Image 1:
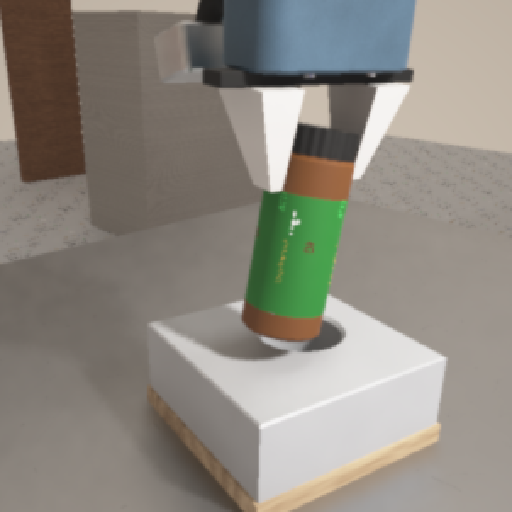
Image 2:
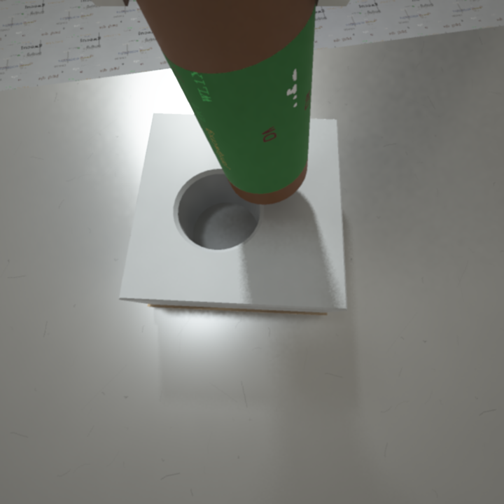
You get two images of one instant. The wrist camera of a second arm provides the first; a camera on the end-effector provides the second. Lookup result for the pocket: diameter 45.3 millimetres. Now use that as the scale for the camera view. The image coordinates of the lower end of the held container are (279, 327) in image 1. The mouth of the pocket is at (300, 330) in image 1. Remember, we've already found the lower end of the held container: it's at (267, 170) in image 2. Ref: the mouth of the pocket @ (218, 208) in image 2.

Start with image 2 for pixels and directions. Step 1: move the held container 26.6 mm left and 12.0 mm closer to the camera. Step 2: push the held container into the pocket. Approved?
No. Tilt the held container's top 10 degrees right, pivoting on its bottom. Then make that move, and push it straight in.
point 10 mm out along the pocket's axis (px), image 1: (301, 313)
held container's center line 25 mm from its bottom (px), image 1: (289, 279)
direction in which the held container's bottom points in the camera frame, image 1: [-0.17, 0.94, 0.28]
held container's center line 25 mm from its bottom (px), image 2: (259, 135)
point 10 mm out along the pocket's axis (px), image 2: (216, 200)
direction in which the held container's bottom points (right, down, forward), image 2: [0.18, 0.26, 0.95]
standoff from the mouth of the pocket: 14.2 mm
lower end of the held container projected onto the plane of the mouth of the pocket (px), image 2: (265, 185)
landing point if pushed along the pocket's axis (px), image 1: (278, 353)
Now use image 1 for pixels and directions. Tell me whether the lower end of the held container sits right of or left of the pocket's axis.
left
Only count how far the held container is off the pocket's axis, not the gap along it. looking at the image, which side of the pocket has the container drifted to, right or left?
left
